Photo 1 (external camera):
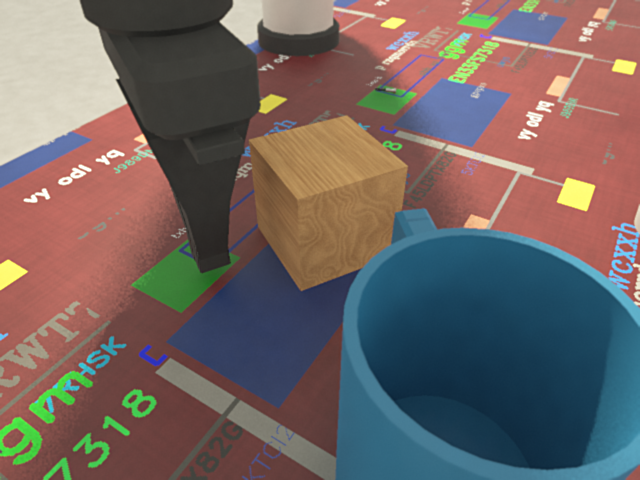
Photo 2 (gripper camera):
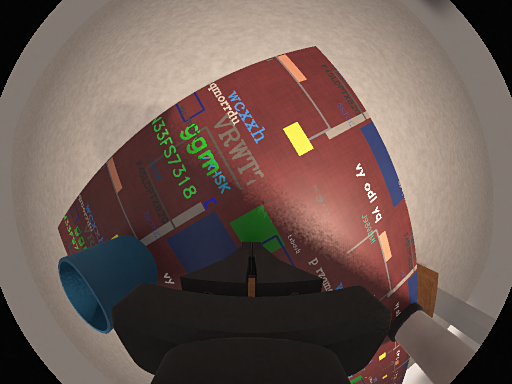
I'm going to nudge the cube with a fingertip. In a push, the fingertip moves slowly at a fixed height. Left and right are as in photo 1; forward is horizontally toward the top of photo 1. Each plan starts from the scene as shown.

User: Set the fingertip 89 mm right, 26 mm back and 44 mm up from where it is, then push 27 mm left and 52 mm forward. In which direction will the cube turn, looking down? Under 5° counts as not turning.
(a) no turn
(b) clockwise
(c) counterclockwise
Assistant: a

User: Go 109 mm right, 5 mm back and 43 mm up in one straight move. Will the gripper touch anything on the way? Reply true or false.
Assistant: true

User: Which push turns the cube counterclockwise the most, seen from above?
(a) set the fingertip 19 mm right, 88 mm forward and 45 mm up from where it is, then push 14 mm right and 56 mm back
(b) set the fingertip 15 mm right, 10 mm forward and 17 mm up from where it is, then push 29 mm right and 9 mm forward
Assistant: (a)

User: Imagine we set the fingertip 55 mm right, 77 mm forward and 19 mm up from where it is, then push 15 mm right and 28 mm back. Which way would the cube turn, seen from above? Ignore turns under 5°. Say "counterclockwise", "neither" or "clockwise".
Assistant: clockwise

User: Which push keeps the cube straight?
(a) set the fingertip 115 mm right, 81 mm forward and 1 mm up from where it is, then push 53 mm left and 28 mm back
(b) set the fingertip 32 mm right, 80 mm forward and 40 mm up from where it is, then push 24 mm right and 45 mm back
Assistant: (b)
